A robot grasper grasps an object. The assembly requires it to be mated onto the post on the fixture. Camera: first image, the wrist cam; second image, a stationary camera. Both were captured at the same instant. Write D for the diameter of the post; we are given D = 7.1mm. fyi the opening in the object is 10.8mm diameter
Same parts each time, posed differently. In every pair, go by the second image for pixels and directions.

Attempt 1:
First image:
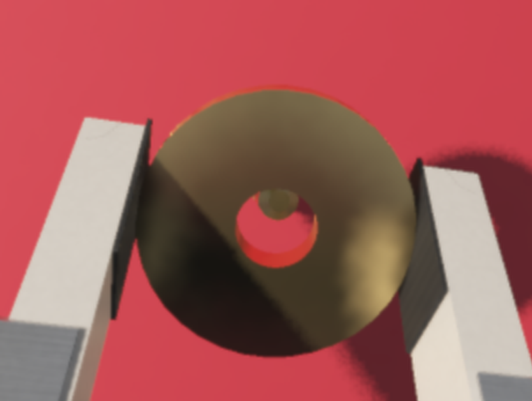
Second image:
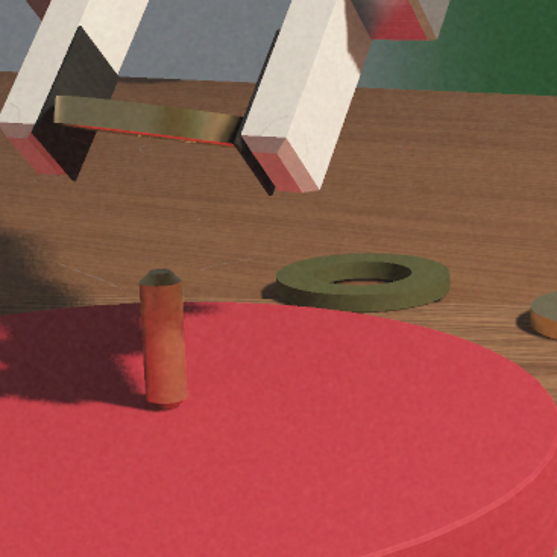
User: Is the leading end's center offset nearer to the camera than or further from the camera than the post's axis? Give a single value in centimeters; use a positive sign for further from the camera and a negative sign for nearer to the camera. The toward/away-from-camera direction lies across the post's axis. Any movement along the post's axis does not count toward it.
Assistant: -0.15
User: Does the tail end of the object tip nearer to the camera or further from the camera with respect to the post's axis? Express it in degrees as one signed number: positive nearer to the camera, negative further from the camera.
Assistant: -9.6

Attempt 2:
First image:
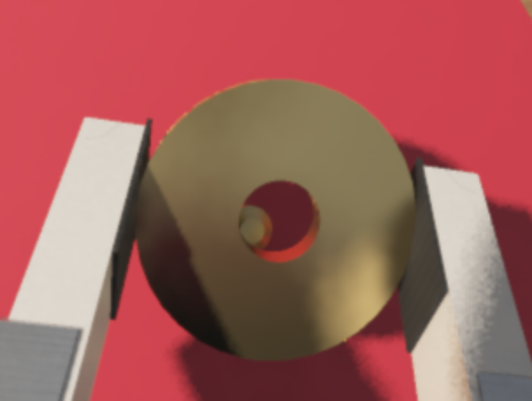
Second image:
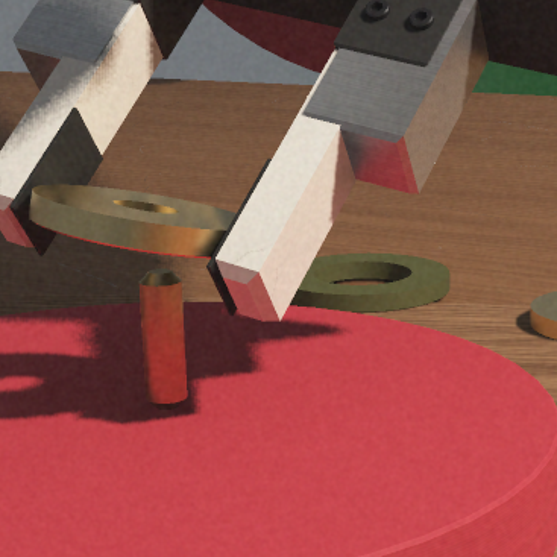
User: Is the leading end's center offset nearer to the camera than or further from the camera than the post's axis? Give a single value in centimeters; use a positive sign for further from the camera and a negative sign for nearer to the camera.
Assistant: -0.21
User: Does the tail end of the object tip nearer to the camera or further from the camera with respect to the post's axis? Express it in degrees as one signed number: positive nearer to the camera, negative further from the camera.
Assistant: -3.9

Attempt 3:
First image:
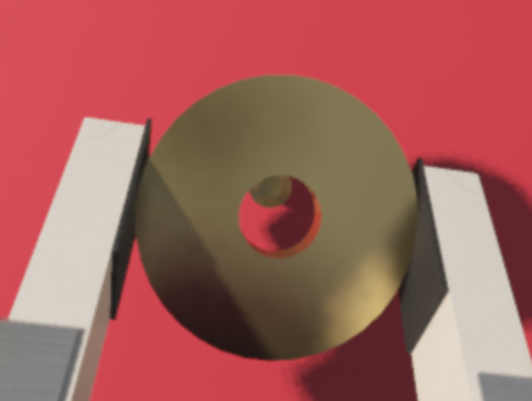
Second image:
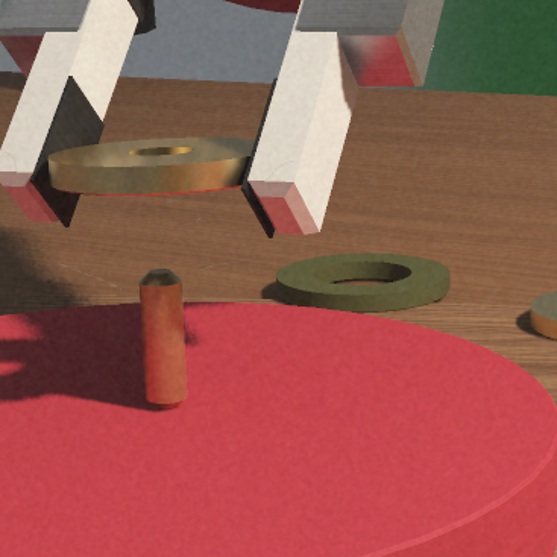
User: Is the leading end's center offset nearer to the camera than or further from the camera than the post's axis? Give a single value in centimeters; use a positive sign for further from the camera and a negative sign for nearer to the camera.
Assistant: 0.20
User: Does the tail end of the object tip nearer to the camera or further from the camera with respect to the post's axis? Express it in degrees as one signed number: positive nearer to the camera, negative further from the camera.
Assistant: -2.6

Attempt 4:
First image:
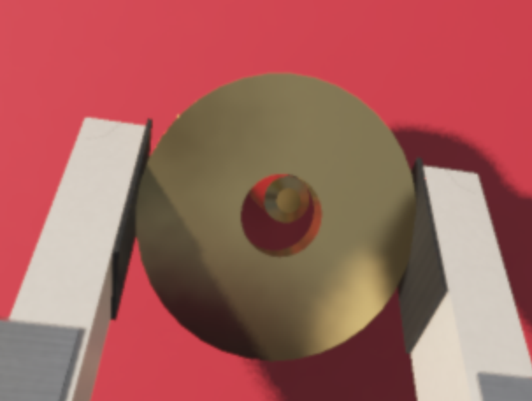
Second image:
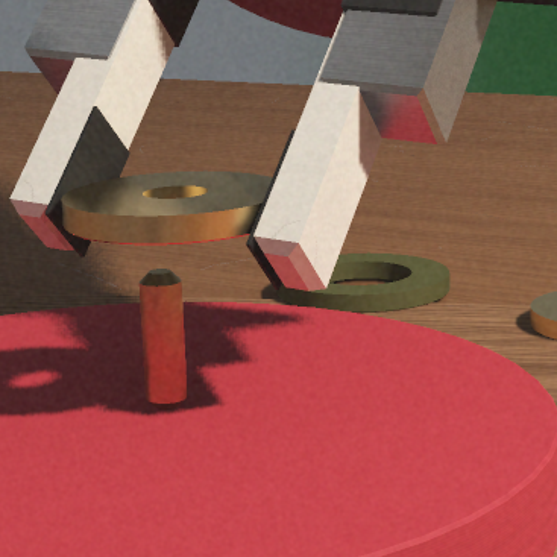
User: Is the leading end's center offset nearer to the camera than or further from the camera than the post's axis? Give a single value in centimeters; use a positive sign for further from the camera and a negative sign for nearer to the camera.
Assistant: -0.11
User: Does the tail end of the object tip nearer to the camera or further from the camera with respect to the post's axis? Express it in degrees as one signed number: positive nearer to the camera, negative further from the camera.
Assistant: 0.1

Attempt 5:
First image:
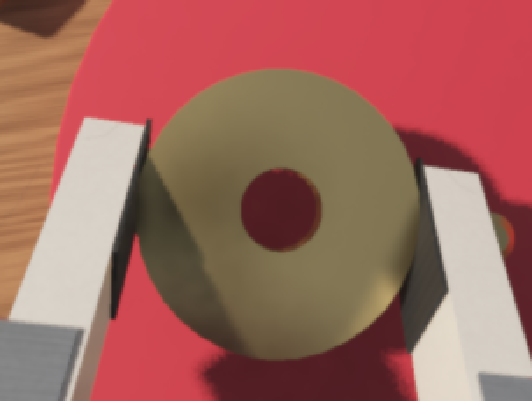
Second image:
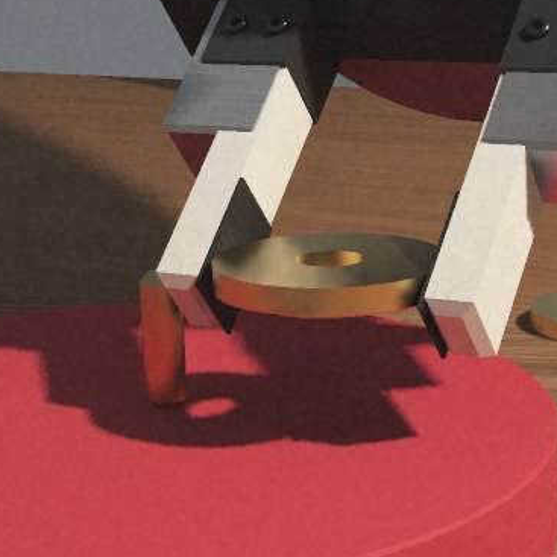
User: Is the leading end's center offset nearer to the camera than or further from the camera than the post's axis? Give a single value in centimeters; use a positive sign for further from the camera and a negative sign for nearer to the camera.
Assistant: -1.57
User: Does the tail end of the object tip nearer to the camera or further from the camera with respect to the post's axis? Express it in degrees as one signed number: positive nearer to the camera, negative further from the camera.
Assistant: 0.0

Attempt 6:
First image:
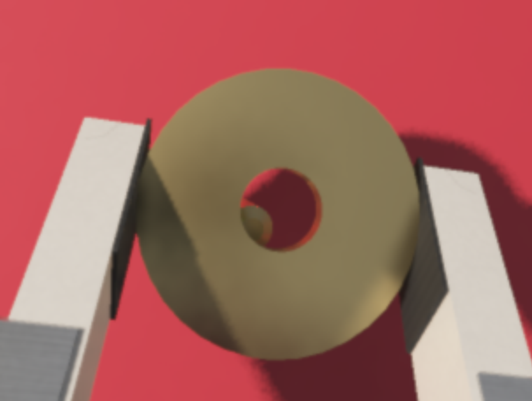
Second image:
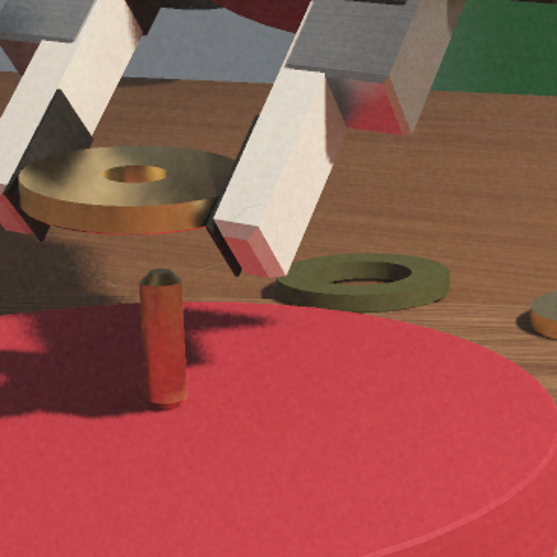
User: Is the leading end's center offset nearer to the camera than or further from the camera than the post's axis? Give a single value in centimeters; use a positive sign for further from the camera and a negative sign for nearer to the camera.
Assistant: -0.33
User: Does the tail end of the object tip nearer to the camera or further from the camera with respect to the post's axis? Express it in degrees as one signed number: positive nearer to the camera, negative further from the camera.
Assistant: 5.0
